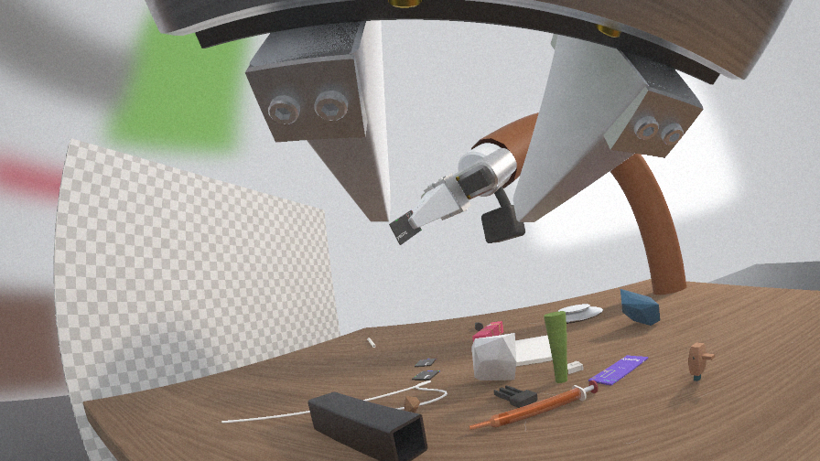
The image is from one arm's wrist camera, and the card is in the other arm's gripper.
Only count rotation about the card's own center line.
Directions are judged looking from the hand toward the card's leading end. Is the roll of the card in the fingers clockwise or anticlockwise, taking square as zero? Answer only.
anticlockwise
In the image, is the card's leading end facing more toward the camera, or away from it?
toward
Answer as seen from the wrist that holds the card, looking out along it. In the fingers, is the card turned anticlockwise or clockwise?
anticlockwise
